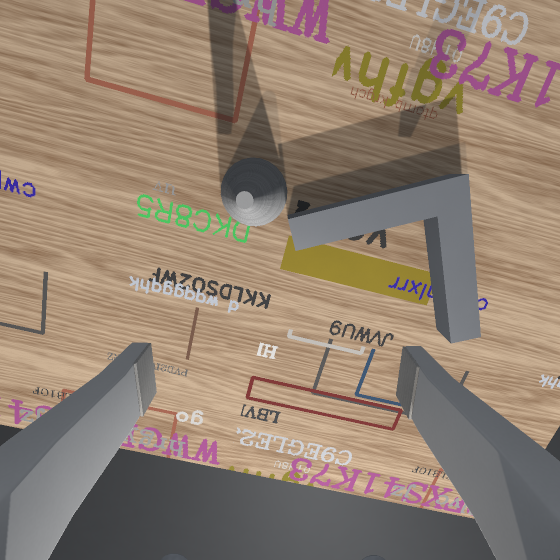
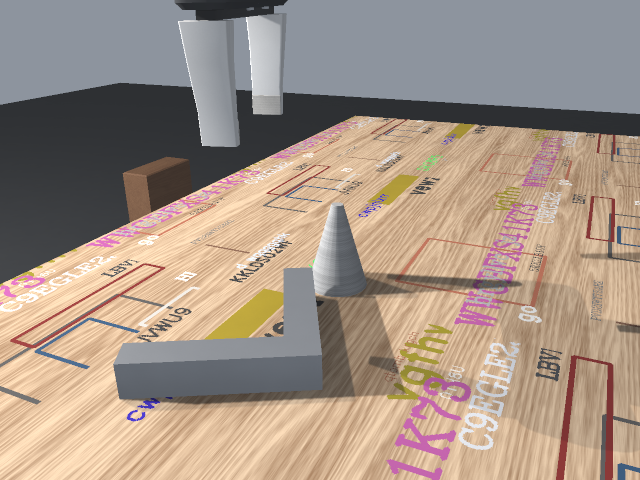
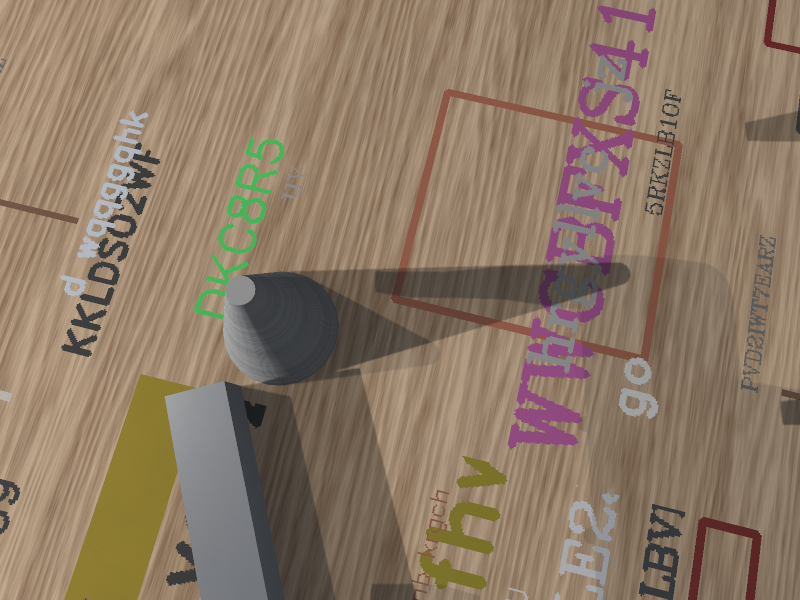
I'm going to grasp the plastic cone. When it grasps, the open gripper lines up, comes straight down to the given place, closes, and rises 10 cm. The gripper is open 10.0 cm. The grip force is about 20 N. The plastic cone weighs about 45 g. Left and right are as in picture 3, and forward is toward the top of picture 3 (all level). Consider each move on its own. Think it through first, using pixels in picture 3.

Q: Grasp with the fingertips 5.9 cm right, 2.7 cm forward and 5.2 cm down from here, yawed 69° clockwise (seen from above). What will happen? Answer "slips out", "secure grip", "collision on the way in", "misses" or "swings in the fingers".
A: Open fingertips: (53, 311) and (380, 197)
Their height above the table: 7.8 cm
Way in: clear.
Between the pads: nothing. They close 0.9 cm short of it.
Answer: misses

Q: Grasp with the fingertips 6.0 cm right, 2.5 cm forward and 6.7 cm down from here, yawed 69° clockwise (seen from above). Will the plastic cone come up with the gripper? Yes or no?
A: Open fingertips: (84, 326) and (386, 221)
Their height above the table: 6.2 cm
Way in: clear.
The fingers overlap it by 0.6 cm from their tips.
Width at the pads: 1.2 cm
Once gripped, the pads press on it about 15° from head-on.
Weight: about 45 g
Center of mass: (271, 318), 0.1 cm horizontally from the middle of where it's gripped
The pads can hold that.
Answer: Yes

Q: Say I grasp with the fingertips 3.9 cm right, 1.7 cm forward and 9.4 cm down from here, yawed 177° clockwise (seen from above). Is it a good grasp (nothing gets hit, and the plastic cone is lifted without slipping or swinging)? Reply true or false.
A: Open fingertips: (200, 181) and (193, 456)
Their height above the table: 3.6 cm
Way in: clear.
The fingers overlap it by 0.6 cm from their tips.
They only catch its edge, so the first finger pushes it aside.
Answer: false

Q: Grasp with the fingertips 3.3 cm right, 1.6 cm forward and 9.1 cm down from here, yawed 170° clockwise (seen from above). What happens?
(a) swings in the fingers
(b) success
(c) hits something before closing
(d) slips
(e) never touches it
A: Open fingertips: (164, 184) and (189, 460)
Their height above the table: 3.9 cm
Way in: clear.
Between the pads: nothing. They close 0.5 cm to the side of it.
Answer: e
